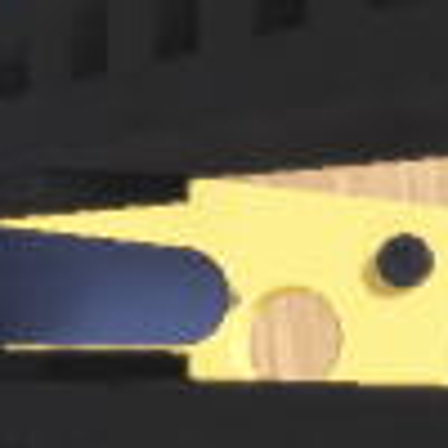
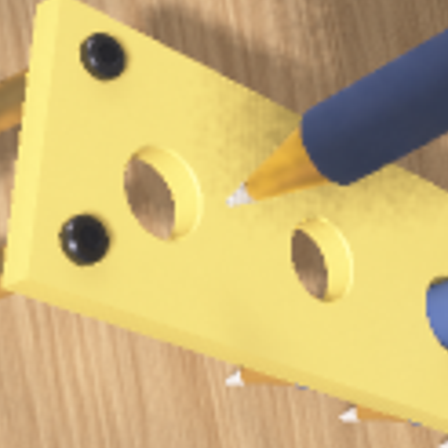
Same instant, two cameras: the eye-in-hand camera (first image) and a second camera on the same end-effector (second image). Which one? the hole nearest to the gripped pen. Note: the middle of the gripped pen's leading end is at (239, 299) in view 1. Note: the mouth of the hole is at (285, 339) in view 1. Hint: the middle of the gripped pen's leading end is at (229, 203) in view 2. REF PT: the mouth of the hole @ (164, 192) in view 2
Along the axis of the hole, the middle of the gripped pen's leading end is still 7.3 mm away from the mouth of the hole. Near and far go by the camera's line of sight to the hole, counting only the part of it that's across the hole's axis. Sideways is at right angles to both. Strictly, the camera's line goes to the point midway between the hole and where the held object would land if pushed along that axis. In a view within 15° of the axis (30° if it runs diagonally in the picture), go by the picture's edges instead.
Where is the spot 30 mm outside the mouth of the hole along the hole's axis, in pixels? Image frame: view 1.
(168, 296)

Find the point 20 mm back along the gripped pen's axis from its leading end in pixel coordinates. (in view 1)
(158, 295)

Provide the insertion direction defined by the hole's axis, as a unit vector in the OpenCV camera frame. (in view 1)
[0.53, 0.13, 0.84]

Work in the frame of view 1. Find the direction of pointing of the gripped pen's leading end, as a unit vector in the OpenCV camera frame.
[0.53, 0.01, 0.85]

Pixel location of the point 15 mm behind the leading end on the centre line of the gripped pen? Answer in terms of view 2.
(333, 144)

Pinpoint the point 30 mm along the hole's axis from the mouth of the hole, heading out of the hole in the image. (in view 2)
(378, 105)

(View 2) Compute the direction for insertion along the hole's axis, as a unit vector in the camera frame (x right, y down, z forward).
[-0.81, 0.29, 0.51]

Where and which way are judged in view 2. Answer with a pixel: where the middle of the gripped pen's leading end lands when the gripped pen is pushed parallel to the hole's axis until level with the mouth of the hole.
(180, 221)

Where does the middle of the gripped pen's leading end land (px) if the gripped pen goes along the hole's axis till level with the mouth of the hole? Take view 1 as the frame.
(265, 309)

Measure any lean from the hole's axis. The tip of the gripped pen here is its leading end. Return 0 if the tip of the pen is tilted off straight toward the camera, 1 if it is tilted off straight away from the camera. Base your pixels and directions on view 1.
1

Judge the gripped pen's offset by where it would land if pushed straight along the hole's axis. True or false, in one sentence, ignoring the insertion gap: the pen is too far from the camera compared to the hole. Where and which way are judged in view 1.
True, it is too far from the camera.

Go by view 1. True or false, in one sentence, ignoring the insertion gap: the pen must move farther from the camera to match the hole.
False, it must not move farther from the camera.

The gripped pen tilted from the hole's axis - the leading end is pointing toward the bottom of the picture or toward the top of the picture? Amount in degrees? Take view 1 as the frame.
6.2° up

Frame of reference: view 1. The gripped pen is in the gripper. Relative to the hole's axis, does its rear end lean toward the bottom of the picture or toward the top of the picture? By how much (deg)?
6.2° down
